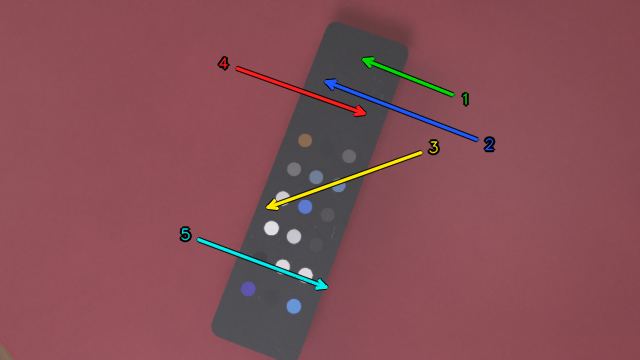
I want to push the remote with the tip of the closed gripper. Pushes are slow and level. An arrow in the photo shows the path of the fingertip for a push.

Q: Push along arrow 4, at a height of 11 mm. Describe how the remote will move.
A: It slides, and turns clockwise by about 20° (seen from above).

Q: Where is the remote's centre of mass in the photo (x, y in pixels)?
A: (313, 187)
